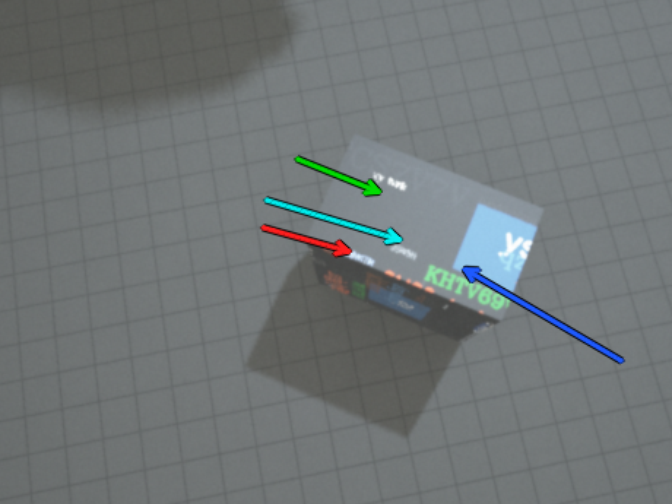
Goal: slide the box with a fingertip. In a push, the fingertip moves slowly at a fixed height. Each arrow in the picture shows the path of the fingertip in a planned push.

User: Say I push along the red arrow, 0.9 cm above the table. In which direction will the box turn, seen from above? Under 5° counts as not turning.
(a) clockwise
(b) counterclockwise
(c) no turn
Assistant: c

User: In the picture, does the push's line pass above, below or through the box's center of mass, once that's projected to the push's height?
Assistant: Through it

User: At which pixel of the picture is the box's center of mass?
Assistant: [414, 251]

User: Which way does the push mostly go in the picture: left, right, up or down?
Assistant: right

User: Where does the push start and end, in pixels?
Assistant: From [263, 227] to [348, 251]
